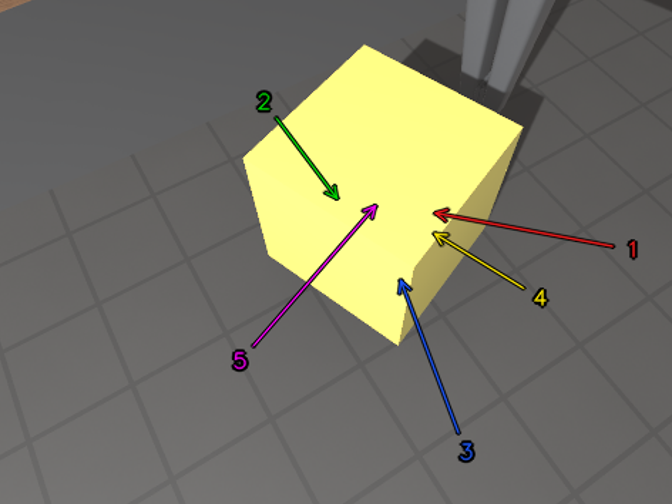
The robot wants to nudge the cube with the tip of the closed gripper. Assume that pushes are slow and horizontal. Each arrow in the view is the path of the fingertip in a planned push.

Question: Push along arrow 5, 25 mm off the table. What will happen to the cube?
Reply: It slides along with almost no turn.
